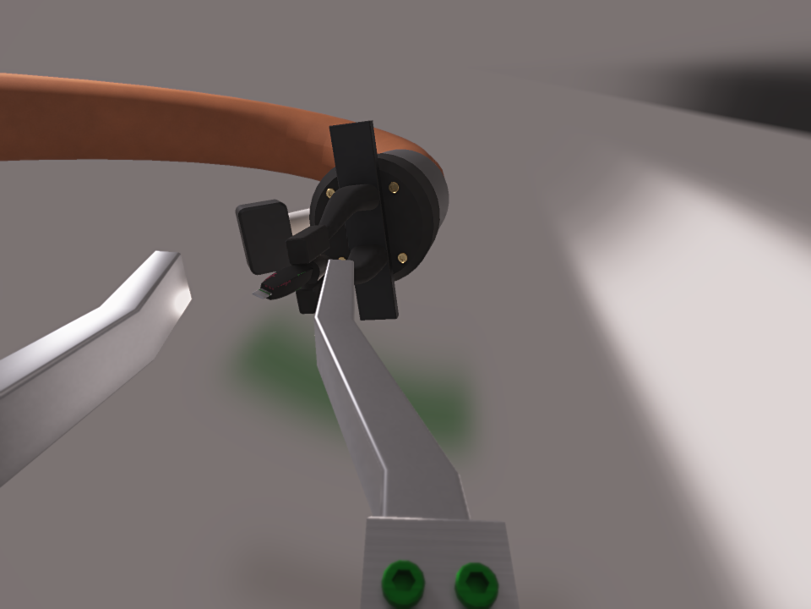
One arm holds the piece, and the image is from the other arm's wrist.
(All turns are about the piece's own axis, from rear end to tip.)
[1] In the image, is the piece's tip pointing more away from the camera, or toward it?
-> Toward
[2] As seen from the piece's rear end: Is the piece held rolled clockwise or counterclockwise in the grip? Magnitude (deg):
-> Counterclockwise, 25 deg
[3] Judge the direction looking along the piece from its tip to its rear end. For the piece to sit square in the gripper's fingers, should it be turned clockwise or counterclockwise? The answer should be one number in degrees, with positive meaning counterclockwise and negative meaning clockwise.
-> 25
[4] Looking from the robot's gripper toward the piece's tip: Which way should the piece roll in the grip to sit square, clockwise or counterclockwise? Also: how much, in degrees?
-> Clockwise, 25 deg
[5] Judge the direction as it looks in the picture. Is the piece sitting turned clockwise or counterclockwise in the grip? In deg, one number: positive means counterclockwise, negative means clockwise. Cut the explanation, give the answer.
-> -25
